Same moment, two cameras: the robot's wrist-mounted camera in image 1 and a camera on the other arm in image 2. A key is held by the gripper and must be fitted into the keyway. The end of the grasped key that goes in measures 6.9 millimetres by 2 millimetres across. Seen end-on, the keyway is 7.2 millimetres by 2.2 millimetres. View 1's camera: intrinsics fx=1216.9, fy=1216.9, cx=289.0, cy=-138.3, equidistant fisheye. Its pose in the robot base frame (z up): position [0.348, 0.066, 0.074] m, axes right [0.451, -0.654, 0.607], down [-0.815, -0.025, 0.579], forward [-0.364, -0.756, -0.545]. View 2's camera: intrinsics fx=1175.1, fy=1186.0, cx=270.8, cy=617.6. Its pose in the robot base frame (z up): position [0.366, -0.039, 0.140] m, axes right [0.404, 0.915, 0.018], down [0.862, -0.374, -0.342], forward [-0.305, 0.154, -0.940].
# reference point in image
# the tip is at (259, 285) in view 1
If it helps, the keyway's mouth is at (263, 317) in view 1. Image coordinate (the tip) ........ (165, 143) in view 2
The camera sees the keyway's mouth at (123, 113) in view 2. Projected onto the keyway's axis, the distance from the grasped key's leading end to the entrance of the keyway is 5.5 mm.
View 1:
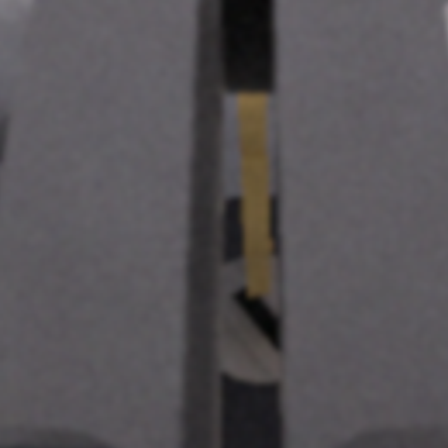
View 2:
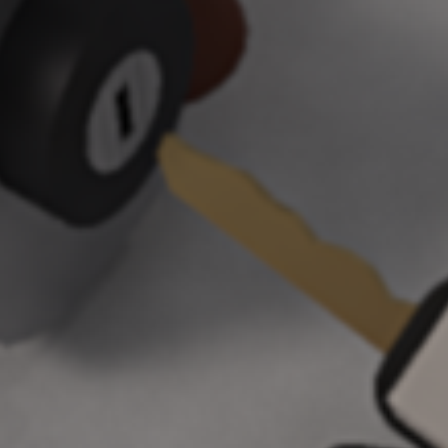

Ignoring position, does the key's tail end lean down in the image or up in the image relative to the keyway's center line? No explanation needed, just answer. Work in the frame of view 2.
down
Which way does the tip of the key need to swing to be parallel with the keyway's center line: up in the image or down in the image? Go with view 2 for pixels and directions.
down
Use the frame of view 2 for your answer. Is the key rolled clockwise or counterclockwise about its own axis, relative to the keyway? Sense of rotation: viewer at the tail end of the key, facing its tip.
clockwise
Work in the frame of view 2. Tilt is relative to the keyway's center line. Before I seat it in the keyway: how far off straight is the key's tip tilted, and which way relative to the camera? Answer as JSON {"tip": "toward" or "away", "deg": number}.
{"tip": "toward", "deg": 4.3}
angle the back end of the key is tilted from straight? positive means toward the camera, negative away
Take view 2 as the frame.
-4.3°
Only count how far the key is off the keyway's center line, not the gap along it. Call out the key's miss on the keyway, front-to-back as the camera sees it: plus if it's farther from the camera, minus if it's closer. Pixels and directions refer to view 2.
+0.6 mm
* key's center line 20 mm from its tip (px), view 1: (254, 142)
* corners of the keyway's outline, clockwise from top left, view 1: (229, 295), (249, 282), (296, 339), (276, 353)
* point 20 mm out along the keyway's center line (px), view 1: (266, 217)
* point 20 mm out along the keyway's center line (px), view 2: (279, 200)
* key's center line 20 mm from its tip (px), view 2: (312, 255)
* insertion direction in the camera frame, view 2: [-0.83, -0.53, 0.18]
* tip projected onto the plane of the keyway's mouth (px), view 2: (124, 119)
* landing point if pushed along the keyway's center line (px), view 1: (258, 310)
